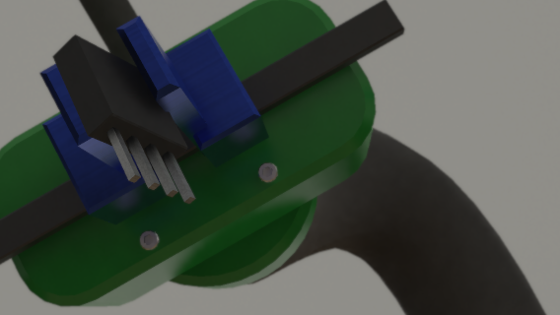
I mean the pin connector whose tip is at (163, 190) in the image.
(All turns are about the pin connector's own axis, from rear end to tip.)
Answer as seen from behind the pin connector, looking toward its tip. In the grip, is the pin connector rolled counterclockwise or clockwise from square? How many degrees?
20° clockwise
